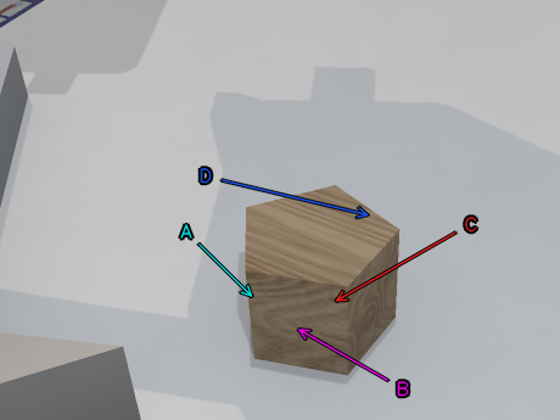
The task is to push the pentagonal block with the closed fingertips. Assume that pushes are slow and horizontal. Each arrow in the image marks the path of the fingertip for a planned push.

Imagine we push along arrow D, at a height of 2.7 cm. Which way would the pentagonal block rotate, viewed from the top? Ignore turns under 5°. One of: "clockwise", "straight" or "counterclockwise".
clockwise
